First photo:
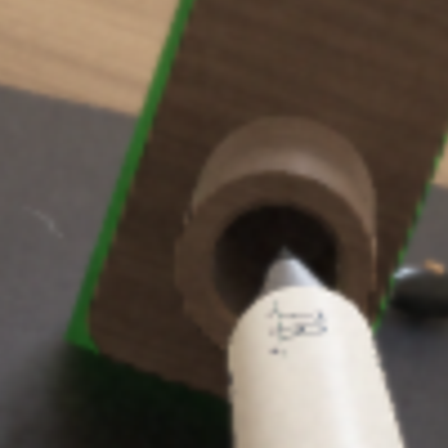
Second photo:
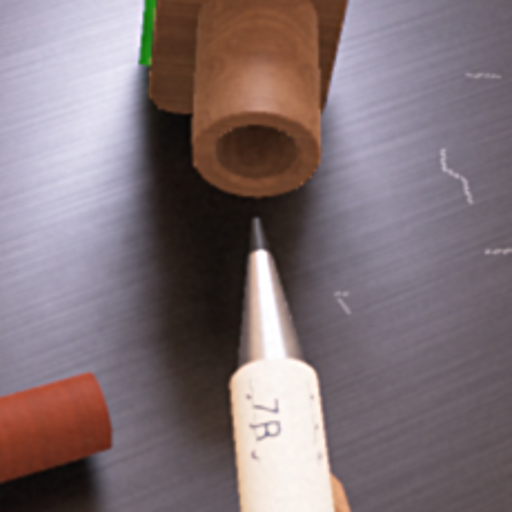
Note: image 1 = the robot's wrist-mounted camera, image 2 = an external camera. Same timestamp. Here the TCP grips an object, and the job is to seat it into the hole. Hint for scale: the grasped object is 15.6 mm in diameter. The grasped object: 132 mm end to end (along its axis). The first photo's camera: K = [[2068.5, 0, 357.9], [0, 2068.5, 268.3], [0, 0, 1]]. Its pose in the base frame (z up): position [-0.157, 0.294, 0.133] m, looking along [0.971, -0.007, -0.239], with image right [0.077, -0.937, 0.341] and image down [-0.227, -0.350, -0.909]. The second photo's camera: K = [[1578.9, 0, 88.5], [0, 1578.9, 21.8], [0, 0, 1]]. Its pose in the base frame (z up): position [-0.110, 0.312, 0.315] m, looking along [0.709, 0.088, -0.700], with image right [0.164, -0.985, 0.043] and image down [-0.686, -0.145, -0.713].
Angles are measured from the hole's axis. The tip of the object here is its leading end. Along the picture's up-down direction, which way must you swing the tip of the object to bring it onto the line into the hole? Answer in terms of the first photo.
Downward
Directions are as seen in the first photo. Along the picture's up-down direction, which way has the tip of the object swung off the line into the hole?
Upward
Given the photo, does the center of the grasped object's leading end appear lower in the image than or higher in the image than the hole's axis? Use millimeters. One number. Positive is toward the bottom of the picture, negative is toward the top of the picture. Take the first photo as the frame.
-8.2
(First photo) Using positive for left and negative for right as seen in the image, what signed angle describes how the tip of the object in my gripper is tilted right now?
5°
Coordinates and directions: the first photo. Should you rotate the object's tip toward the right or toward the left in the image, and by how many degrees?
Toward the right, 5°
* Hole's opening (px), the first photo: (274, 270)
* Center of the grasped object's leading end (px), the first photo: (283, 255)
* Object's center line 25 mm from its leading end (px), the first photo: (295, 320)
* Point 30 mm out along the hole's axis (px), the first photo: (265, 333)
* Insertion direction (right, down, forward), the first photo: [0.00, -0.25, 0.97]
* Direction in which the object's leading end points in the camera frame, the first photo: [-0.09, -0.30, 0.95]
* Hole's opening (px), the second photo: (255, 156)
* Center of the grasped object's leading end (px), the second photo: (256, 220)
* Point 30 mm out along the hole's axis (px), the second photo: (254, 270)
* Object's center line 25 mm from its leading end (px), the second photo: (267, 327)
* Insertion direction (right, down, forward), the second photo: [0.08, -0.70, 0.71]
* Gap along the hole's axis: 24.2 mm
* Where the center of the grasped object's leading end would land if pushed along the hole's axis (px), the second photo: (257, 129)
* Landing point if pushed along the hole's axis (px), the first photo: (290, 210)
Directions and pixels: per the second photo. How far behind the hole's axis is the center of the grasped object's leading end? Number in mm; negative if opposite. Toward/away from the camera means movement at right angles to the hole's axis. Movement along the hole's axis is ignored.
-8.5
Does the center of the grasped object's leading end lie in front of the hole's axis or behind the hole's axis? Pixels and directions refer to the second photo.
In front
